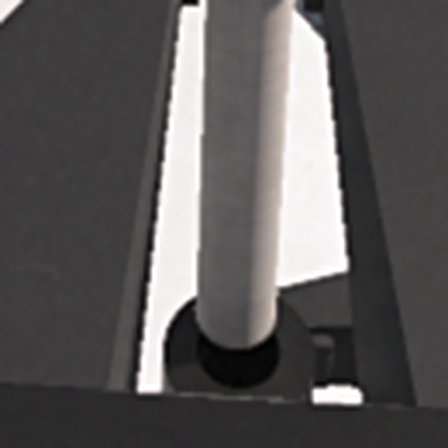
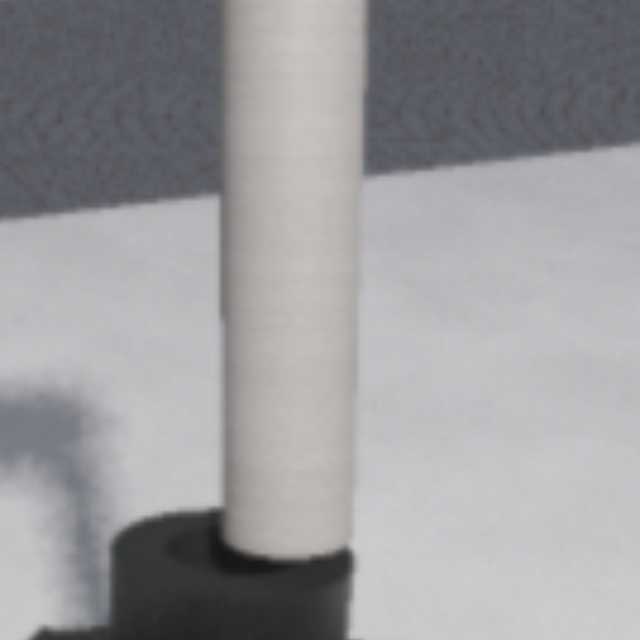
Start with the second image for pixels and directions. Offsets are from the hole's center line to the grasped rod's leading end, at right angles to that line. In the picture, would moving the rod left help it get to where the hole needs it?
Yes
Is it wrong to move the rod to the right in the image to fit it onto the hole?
Yes
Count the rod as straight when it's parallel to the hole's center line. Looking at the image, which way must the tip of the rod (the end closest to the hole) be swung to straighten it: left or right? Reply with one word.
left
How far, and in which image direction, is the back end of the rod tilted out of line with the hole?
3° to the left
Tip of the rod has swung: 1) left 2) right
2
